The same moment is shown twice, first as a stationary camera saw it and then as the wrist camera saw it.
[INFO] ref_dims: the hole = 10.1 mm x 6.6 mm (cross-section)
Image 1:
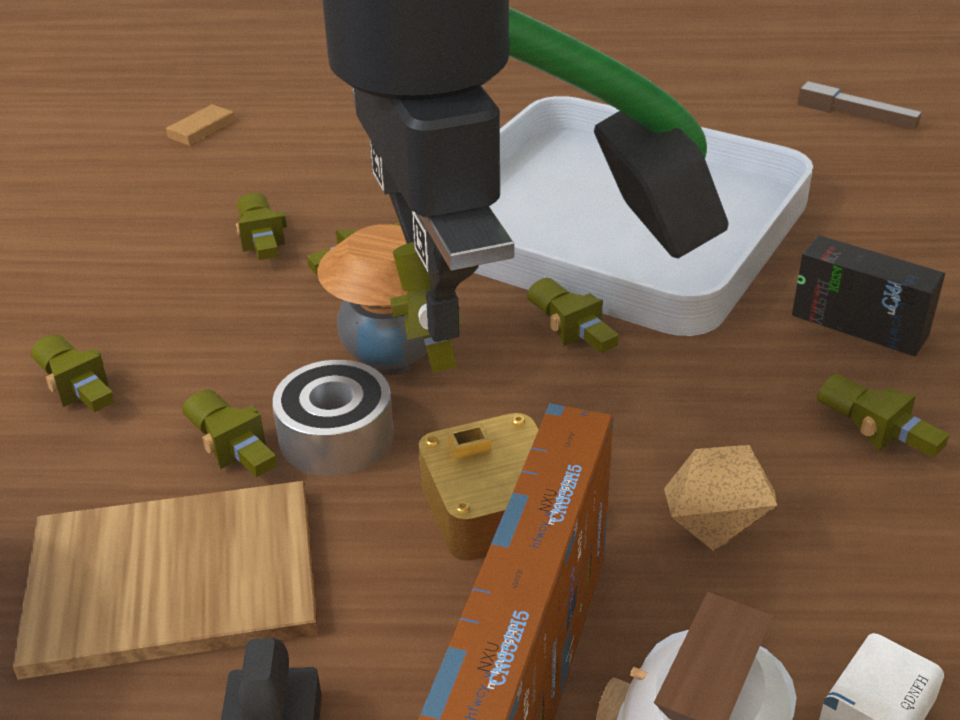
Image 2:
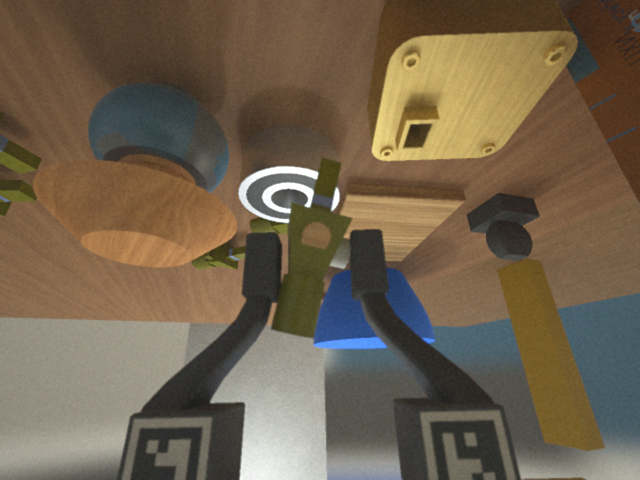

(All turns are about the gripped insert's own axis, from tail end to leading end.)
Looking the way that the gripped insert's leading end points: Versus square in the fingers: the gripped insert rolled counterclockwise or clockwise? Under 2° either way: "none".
clockwise
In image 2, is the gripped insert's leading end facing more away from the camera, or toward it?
away
